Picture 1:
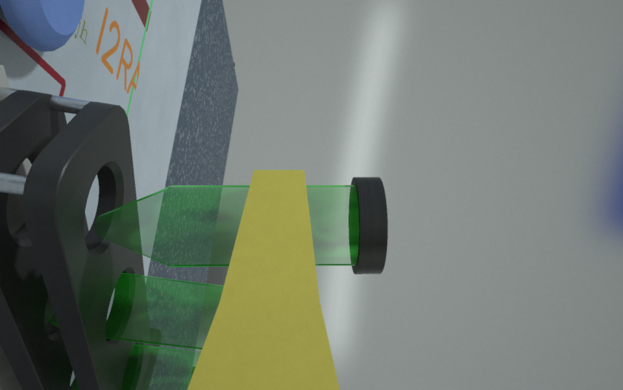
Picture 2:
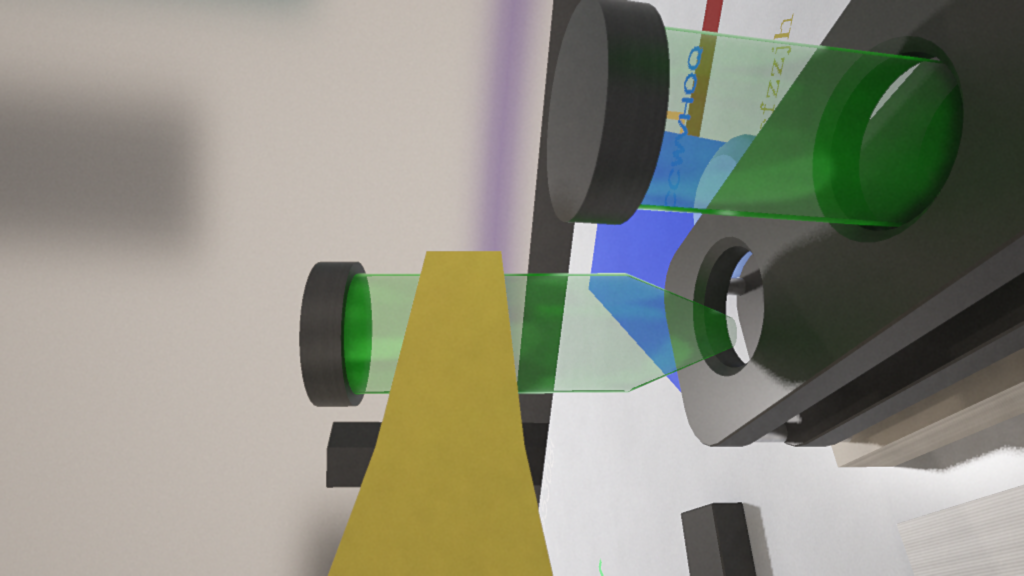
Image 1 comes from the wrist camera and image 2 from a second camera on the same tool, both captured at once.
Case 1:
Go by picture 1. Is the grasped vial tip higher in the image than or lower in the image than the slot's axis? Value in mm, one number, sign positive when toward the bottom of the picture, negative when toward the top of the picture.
+6
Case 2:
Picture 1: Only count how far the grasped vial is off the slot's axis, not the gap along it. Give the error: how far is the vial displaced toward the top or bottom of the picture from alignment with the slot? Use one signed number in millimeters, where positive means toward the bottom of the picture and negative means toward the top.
+6 mm
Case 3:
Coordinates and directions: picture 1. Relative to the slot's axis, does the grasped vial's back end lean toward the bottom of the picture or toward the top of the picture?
up
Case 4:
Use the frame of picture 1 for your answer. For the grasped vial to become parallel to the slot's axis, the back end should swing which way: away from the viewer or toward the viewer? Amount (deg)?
5° away
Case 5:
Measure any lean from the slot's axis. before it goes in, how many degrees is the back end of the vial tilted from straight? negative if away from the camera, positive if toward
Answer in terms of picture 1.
+5°
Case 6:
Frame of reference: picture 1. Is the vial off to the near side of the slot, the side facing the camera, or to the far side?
near
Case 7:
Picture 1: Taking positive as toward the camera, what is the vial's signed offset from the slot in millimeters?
+4 mm
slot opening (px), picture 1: (105, 208)
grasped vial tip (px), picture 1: (99, 226)
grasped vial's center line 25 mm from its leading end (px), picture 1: (178, 225)
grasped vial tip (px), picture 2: (731, 332)
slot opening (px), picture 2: (724, 306)
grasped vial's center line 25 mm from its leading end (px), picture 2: (617, 332)
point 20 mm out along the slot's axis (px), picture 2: (640, 302)
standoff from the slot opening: 1 mm
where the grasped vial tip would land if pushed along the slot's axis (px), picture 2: (734, 332)
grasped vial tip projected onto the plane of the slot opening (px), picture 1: (97, 225)
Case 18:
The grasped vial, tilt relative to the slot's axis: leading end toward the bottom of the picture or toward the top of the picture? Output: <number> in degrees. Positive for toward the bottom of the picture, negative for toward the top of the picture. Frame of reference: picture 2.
-2
